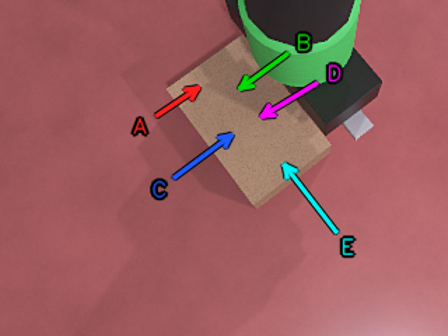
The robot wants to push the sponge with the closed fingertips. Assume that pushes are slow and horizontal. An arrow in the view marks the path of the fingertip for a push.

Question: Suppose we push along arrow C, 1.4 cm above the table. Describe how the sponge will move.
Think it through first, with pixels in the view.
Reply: The push goes from [174, 177] to [231, 135].
In the view, it goes mostly right.
The center of mass is at [249, 121].
The push's line passes through the center of mass.
Pushing right, through the center of mass, slides it with almost no turn.
Answer: It slides along with almost no turn.
